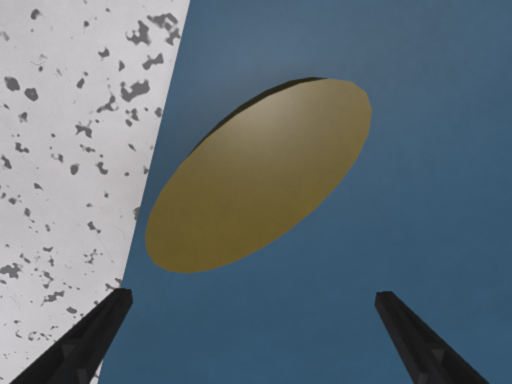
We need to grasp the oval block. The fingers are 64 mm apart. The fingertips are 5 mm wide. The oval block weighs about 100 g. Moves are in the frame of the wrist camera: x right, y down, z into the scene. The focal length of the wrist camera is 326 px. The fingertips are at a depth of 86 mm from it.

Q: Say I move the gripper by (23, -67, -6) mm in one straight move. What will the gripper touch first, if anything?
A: Nothing

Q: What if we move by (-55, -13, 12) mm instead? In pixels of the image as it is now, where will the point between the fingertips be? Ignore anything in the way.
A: (71, 239)

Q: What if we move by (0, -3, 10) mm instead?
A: (252, 274)
